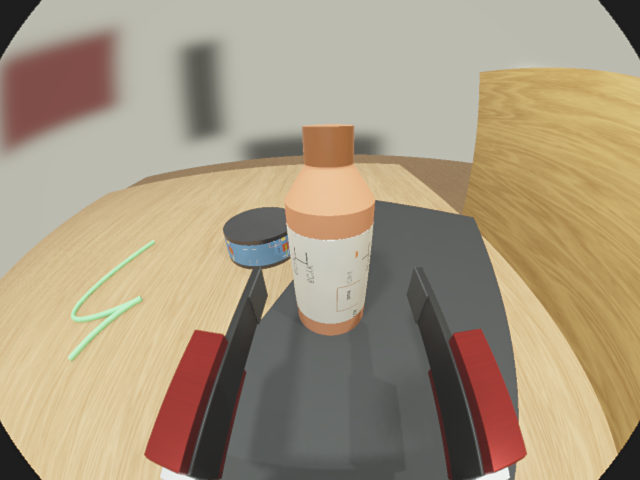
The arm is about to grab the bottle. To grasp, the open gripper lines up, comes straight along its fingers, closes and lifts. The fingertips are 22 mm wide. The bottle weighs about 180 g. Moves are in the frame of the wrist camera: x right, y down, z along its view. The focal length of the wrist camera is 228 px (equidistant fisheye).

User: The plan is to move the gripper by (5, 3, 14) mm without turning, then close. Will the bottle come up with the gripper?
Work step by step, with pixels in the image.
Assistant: Open fingertips: (277, 282) and (408, 281)
Their height above the table: 49 mm
Way in: clear.
The fingers overlap it by 6 mm from their tips.
They meet a corner or a slope.
That's too steep for friction to hold.
Answer: No

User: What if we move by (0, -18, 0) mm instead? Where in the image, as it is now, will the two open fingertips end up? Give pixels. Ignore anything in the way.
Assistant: (264, 251) and (410, 251)

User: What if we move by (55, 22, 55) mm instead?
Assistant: (347, 296) and (441, 292)

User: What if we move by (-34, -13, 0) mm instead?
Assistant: (211, 257) and (352, 259)

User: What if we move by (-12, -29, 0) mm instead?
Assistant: (245, 231) and (392, 230)
